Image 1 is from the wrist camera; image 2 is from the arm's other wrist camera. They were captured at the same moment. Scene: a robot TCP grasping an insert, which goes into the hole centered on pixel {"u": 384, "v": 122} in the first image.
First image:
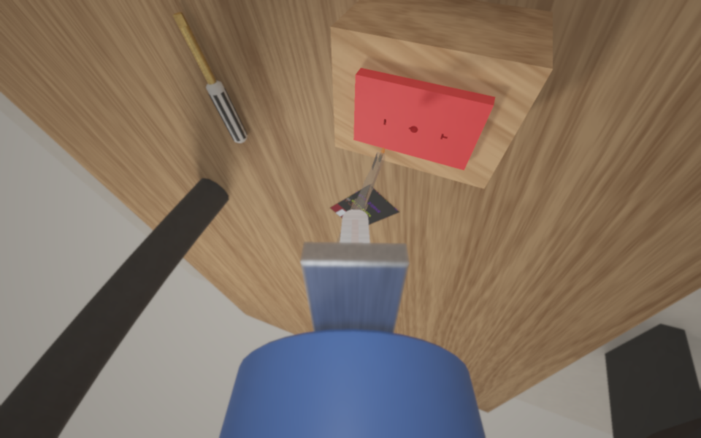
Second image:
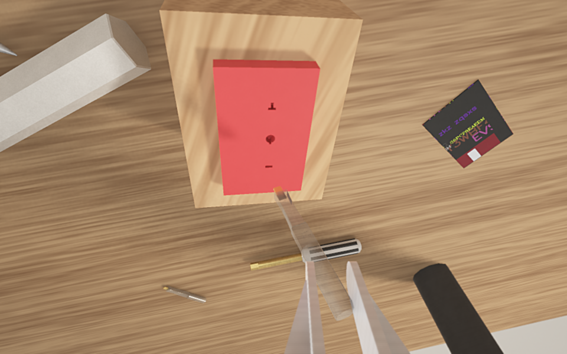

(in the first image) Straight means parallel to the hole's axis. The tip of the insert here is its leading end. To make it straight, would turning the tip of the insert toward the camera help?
No

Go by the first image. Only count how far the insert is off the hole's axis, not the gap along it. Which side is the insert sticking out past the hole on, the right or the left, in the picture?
right

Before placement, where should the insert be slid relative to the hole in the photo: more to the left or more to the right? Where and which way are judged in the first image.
It should be slid more to the left.
